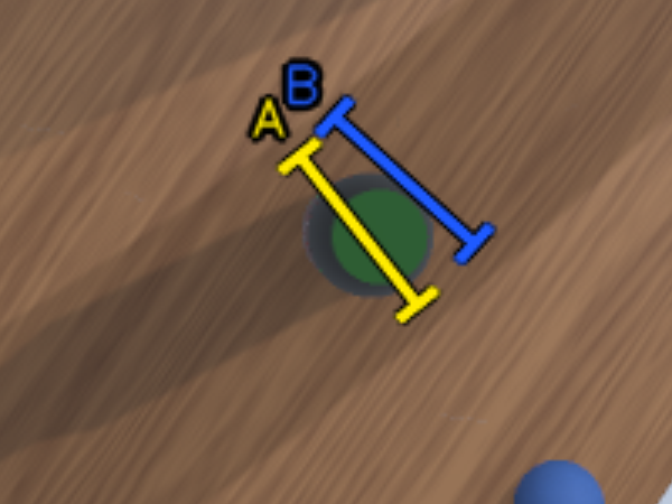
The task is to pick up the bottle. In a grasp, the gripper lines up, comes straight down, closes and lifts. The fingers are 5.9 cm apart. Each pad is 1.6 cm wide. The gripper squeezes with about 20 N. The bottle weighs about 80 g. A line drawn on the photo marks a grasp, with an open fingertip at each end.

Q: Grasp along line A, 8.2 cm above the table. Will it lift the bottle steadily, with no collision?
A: Yes
